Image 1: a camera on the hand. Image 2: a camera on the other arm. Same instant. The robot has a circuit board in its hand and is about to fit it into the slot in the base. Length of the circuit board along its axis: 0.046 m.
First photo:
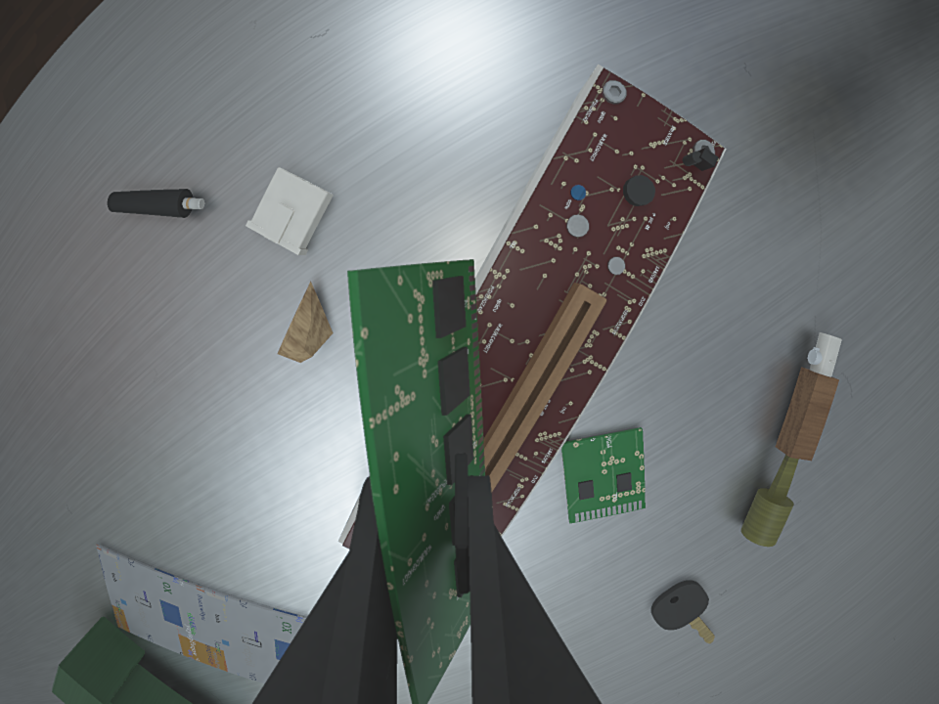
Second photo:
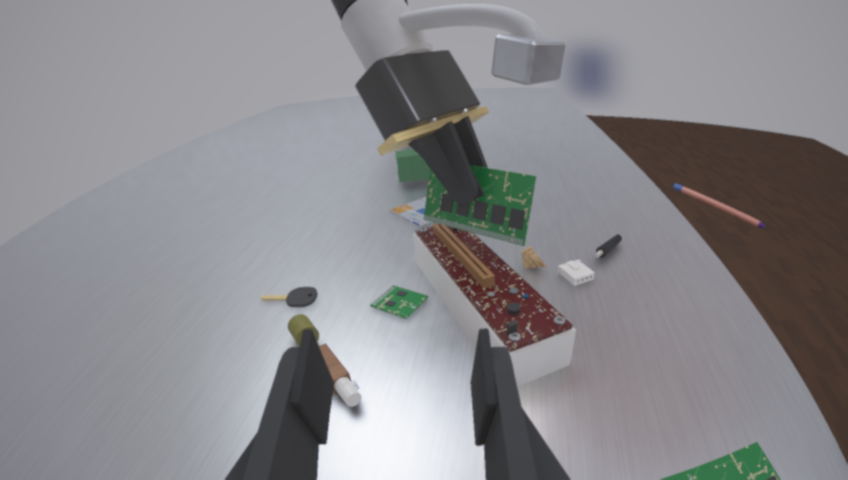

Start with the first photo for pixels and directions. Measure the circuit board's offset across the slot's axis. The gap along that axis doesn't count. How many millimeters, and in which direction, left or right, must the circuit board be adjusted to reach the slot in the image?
5.4 mm, right

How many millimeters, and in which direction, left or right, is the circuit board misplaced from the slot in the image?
5.4 mm, left

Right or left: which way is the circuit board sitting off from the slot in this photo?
left

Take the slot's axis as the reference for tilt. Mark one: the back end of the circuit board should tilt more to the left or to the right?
right

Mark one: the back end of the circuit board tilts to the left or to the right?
left

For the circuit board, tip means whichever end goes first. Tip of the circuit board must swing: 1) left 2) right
1

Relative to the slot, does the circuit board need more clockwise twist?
Yes.

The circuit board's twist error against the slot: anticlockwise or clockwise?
The twist error is anticlockwise.

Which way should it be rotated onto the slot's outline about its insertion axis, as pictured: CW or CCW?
CW

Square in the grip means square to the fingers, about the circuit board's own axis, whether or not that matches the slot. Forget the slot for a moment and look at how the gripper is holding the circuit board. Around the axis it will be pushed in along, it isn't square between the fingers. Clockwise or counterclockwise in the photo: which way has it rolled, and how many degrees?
counterclockwise, 3 degrees

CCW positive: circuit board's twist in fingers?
+3°

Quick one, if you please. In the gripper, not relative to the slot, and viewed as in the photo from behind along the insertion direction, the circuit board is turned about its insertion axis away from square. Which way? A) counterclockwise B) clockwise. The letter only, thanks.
A

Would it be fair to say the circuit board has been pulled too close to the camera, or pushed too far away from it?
pulled

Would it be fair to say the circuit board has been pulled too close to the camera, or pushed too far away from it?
pulled
